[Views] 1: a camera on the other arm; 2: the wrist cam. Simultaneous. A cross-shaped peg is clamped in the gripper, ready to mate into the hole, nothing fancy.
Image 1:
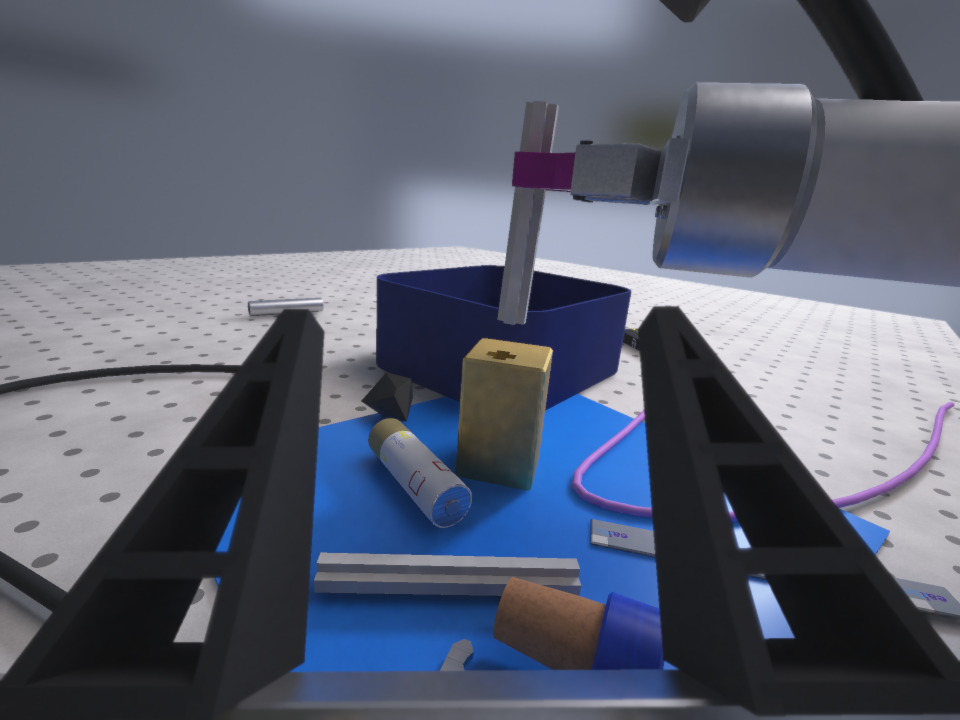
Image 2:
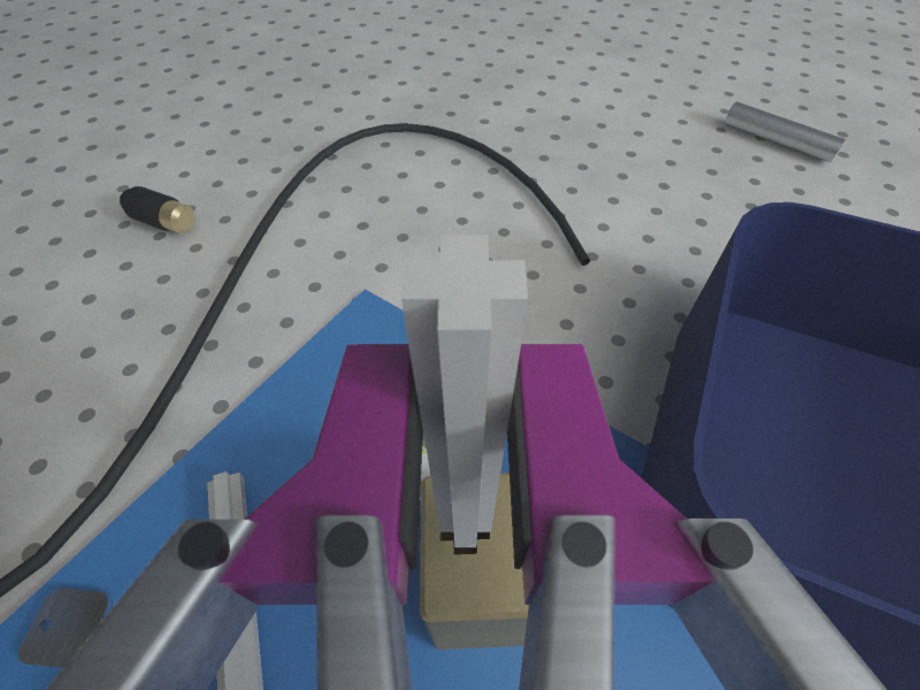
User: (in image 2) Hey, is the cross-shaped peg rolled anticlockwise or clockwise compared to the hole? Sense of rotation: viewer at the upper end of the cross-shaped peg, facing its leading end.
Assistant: Clockwise
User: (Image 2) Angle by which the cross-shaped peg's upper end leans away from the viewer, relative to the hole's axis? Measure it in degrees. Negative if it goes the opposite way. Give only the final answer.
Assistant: -3
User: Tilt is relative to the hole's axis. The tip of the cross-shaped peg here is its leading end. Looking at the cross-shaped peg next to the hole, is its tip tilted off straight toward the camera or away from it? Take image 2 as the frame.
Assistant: Its tip is tilted off away from the camera.
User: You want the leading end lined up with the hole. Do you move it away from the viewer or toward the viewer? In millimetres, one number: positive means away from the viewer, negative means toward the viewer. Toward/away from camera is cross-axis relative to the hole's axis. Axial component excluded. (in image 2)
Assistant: 3.4
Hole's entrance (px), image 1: (501, 355)
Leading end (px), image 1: (511, 321)
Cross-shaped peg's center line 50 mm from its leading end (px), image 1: (527, 211)
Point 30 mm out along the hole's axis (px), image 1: (506, 294)
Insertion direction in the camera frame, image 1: [-0.07, 0.95, 0.32]
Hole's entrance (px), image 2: (464, 528)
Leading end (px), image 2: (465, 521)
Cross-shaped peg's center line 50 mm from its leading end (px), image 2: (465, 441)
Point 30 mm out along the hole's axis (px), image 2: (464, 489)
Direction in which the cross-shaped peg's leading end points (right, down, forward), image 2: [0.00, 0.55, 0.83]
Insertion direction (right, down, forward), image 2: [0.00, 0.59, 0.81]
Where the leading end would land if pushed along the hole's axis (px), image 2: (465, 540)
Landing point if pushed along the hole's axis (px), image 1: (508, 356)
